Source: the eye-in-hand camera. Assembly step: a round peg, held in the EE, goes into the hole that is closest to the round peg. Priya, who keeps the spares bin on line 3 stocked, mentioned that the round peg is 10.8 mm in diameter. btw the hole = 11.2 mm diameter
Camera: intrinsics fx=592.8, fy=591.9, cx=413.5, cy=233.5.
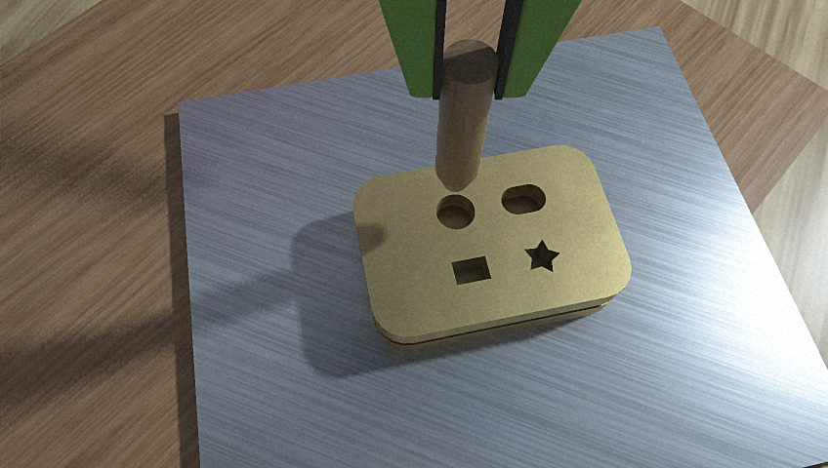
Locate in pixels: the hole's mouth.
(455, 211)

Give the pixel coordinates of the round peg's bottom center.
(455, 180)

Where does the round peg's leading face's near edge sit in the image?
(453, 191)

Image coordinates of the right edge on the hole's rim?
(475, 214)

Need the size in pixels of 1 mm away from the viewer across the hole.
3.1

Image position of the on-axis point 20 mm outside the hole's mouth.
(461, 177)

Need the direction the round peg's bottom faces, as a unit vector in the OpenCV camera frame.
[0.00, 0.42, 0.91]

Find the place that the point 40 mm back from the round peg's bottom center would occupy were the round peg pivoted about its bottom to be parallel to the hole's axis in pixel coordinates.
(471, 81)

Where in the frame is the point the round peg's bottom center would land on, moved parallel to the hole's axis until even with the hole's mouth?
(450, 211)

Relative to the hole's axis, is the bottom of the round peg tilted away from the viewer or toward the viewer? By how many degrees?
Toward, 0.5°

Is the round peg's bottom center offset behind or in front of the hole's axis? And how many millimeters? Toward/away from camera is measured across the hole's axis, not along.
0 mm

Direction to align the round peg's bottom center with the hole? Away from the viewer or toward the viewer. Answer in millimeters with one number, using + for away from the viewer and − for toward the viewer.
0

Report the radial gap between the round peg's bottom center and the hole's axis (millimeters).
2 mm
